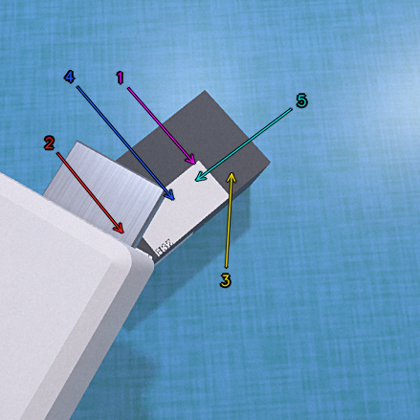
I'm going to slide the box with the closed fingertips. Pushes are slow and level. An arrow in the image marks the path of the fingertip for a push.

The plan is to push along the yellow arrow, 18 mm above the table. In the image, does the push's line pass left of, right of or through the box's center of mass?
Right of it

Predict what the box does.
It slides, and turns counterclockwise by about 20° (seen from above).
